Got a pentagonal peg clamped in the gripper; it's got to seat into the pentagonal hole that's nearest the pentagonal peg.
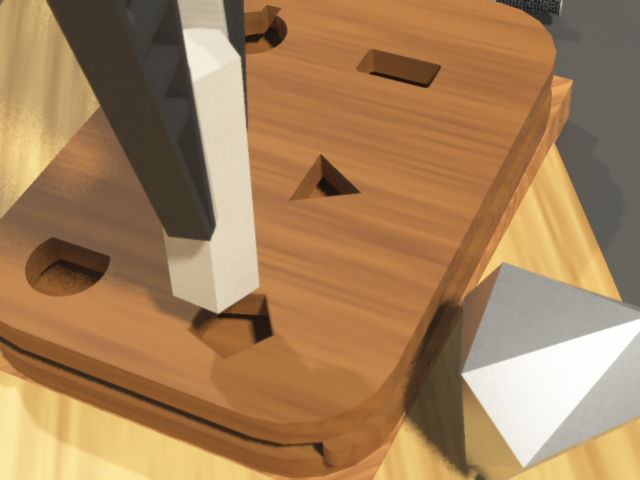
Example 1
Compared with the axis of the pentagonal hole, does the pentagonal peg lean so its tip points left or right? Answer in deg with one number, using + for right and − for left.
-4
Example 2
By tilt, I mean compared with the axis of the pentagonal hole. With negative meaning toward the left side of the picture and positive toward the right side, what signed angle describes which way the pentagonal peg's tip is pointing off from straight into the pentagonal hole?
-4°
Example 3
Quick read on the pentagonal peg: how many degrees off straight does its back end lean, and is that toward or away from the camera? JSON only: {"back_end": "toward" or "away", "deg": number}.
{"back_end": "away", "deg": 4}
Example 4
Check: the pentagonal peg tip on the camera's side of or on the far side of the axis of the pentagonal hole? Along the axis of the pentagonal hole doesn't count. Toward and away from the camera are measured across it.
Far side
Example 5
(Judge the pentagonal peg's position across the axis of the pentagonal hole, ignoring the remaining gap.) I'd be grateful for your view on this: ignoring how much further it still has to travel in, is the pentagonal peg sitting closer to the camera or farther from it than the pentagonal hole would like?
farther
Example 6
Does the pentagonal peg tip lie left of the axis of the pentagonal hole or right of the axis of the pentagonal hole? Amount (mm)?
1.5 mm left
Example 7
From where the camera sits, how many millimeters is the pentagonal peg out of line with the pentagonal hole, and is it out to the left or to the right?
1.5 mm, to the left
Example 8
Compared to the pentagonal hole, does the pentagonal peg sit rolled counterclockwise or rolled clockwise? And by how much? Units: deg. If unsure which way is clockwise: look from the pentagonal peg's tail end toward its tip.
15° counterclockwise
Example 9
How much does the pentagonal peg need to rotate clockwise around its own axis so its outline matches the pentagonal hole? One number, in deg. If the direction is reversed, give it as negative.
15
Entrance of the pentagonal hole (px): (232, 320)
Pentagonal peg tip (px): (215, 281)
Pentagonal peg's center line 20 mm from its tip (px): (205, 196)
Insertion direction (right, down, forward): [0.08, 0.67, 0.74]
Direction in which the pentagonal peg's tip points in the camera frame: [0.02, 0.73, 0.68]
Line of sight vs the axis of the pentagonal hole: 39°
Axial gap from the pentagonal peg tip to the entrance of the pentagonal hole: 10.9 mm
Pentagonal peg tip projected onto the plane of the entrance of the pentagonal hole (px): (224, 318)
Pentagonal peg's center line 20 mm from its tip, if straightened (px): (198, 203)
